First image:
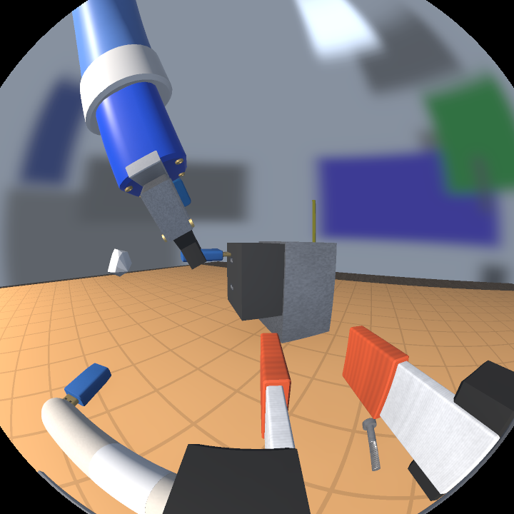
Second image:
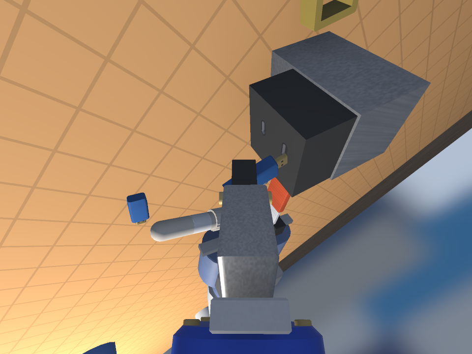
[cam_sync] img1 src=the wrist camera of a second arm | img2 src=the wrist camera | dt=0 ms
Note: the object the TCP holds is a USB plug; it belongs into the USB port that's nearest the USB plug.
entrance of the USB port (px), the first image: (231, 260)
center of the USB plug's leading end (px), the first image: (229, 254)
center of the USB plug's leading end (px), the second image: (286, 158)
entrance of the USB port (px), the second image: (284, 150)
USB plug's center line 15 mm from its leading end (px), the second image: (260, 173)
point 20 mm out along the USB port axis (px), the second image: (250, 166)
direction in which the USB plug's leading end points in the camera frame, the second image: [0.85, -0.51, 0.07]
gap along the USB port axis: 2 mm
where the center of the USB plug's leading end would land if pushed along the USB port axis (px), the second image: (289, 156)
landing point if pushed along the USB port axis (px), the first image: (231, 254)
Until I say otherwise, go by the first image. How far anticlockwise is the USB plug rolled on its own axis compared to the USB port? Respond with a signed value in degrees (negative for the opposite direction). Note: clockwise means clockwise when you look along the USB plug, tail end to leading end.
-6
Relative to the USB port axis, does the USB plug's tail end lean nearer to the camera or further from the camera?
nearer
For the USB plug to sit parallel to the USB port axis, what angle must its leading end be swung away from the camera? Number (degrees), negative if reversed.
-11
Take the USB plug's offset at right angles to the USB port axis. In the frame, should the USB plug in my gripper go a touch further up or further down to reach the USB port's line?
down
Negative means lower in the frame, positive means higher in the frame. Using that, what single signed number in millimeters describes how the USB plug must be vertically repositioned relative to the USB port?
-5 mm
